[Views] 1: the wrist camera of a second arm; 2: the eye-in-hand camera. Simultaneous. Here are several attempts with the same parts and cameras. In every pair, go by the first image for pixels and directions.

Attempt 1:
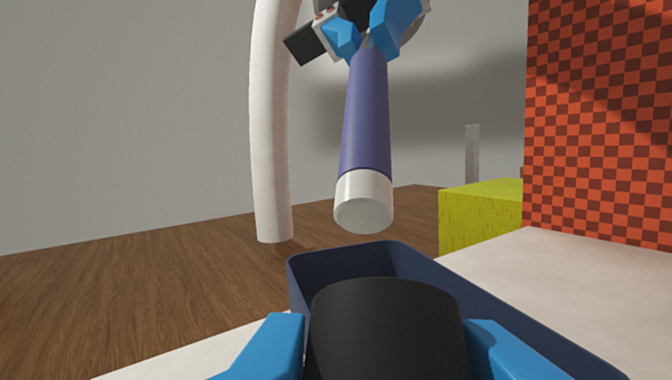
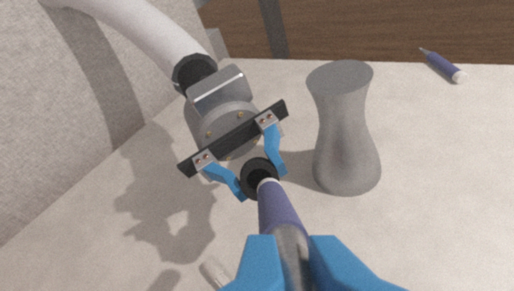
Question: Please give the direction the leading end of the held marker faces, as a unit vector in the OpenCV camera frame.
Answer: [-0.08, 0.75, -0.65]

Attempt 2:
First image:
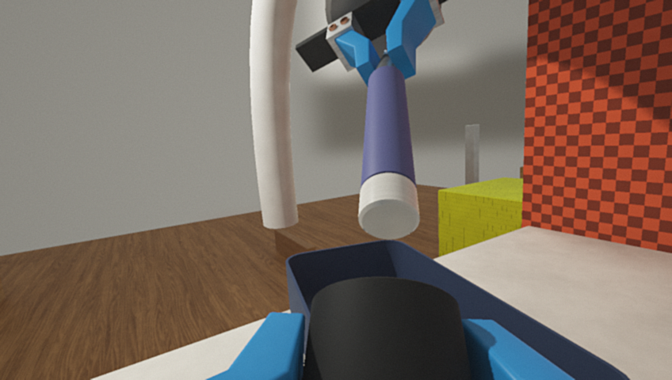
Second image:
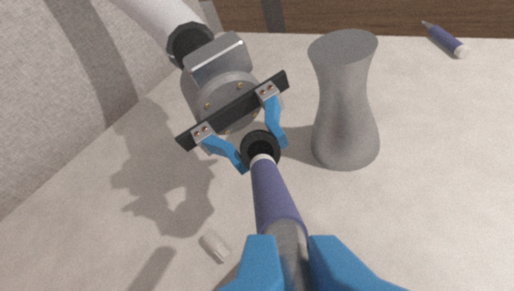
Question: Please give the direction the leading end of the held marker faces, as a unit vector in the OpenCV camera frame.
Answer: [-0.10, 0.69, -0.71]

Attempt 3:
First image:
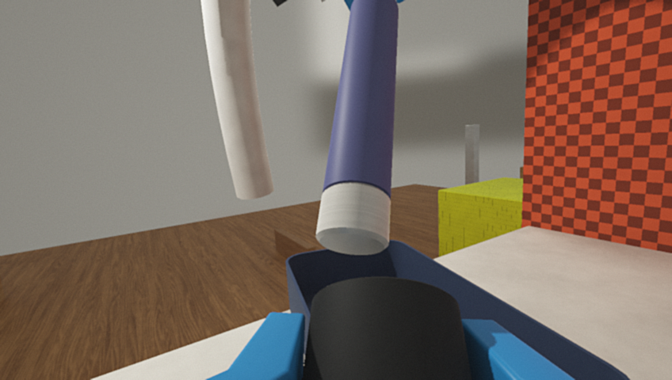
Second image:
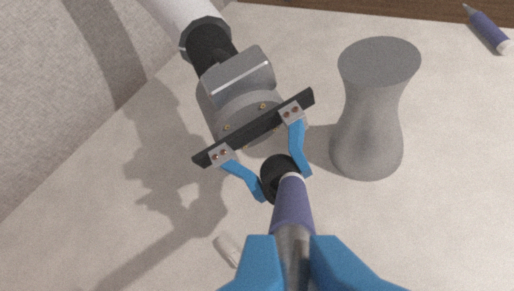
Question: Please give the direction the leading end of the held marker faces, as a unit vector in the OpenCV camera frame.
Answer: [-0.12, 0.88, -0.46]
